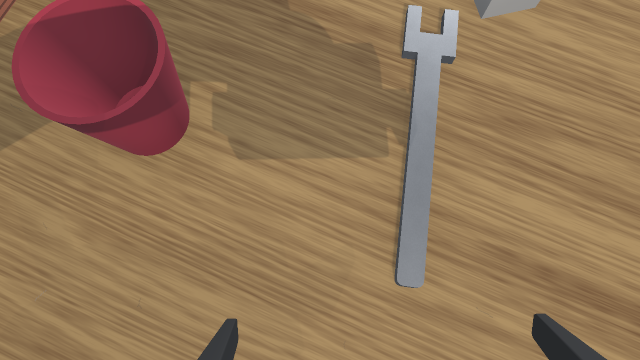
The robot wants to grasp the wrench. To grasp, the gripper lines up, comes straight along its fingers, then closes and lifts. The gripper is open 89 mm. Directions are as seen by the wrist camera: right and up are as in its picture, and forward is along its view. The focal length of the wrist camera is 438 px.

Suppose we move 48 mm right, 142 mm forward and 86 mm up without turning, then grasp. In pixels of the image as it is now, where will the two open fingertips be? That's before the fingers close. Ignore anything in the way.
(356, 114) and (499, 112)

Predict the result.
The fingers miss it, and close on air.
